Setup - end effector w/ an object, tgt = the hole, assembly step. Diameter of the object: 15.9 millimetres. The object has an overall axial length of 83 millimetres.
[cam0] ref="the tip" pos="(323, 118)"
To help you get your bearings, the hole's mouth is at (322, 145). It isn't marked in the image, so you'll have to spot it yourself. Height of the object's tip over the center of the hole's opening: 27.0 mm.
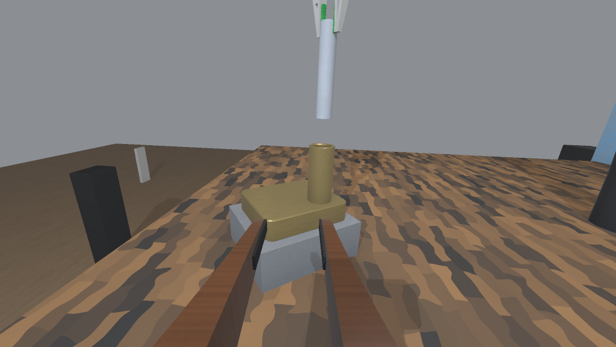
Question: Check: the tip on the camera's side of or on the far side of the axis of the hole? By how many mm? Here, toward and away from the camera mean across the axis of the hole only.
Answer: Hard to tell from this view: somewhere between 19.0 mm to the camera's side and 4.0 mm to the far side. I'd look again from closer, or from another side.
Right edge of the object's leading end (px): (331, 118)
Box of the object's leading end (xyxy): [315, 117, 331, 119]
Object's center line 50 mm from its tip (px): (326, 62)
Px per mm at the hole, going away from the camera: 0.2
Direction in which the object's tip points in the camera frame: [-0.04, 0.95, 0.30]
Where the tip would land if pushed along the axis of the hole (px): (322, 145)
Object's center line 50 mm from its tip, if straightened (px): (326, 62)
